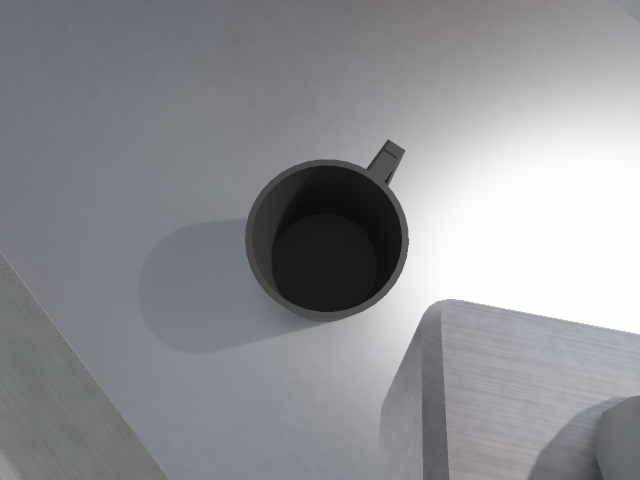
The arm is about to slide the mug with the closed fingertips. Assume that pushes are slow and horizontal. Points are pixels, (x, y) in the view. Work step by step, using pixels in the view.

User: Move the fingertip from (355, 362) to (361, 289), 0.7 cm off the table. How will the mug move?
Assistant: Center of mass: (330, 247)
Looking along the push, its line passes 2.5 cm right of the center of mass.
Pushing on the right turns it counterclockwise.
Answer: It slides, and turns counterclockwise by about 15° (seen from above).
